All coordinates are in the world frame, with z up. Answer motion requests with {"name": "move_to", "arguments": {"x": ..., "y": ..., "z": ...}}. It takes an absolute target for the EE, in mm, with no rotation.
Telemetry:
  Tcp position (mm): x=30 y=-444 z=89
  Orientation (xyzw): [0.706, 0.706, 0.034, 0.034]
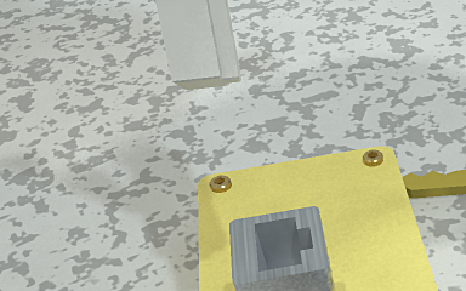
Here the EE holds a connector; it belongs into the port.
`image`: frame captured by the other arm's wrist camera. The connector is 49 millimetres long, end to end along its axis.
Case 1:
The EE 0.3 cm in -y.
{"name": "move_to", "arguments": {"x": 30, "y": -447, "z": 89}}
